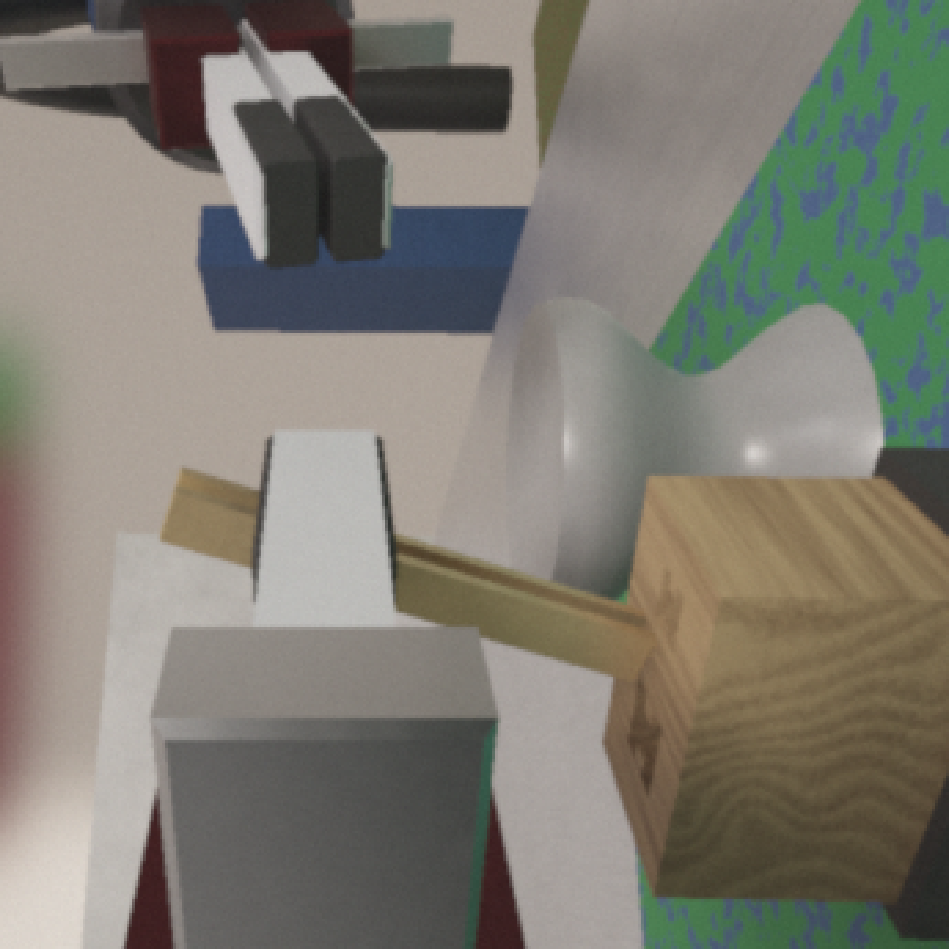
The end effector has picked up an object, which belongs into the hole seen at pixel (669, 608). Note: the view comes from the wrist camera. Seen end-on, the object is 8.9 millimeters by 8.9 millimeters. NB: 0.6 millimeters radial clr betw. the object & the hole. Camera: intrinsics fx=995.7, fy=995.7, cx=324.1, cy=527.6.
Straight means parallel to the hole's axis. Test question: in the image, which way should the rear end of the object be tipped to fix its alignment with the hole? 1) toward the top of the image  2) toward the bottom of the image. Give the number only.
2
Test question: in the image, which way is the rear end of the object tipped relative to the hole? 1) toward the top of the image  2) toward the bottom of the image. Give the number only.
1
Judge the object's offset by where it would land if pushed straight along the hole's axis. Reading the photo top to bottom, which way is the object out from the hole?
Toward the bottom
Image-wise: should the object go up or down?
Up
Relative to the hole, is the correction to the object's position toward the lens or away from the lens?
Toward the lens
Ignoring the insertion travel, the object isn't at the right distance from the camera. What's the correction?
Bring it closer to the camera.
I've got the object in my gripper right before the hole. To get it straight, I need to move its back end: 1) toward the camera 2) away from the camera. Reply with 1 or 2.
2
